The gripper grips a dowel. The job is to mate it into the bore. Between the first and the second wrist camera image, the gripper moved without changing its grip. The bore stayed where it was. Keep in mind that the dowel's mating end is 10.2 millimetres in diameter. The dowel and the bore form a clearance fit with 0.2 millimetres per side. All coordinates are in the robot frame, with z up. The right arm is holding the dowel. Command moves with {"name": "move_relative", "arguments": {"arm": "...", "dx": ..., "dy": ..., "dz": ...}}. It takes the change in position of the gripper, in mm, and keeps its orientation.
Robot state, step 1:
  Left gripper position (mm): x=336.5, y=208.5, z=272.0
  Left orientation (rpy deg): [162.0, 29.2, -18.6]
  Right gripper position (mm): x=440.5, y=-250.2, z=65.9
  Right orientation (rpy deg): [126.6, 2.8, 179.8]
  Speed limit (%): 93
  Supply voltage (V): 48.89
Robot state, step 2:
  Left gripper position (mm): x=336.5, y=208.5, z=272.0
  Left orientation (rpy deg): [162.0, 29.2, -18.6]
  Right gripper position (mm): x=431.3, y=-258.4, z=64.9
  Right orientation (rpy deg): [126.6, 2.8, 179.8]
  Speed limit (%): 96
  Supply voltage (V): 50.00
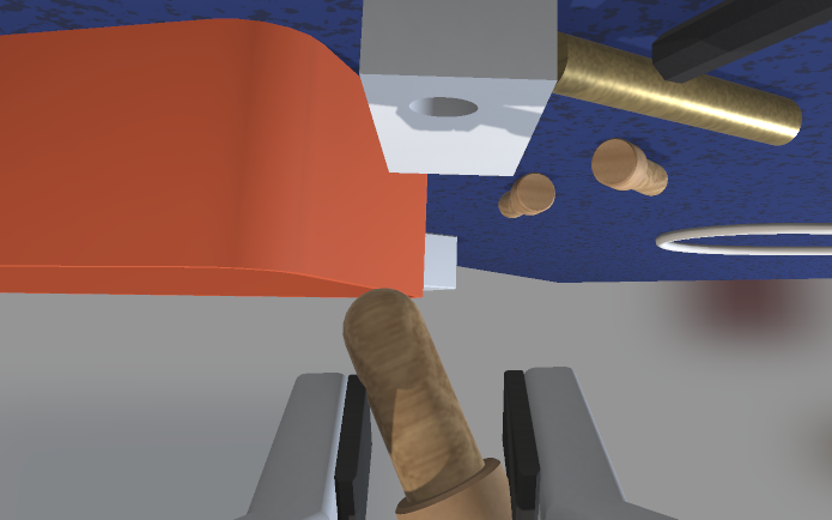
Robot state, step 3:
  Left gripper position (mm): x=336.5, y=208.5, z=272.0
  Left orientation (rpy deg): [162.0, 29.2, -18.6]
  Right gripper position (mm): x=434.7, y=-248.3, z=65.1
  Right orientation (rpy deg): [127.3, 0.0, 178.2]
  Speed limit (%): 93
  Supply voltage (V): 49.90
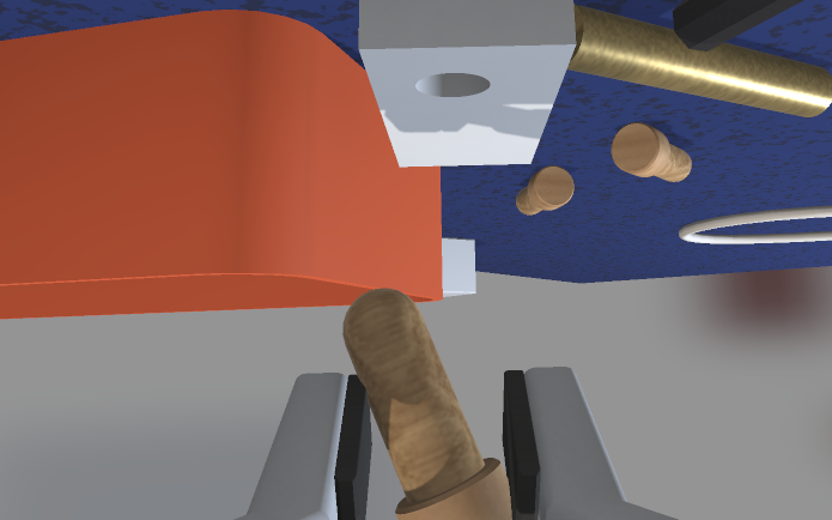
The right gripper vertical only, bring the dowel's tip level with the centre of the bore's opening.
{"name": "move_relative", "arguments": {"arm": "right", "dx": 0.0, "dy": 0.0, "dz": -28.7}}
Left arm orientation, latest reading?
[162.0, 29.2, -18.6]
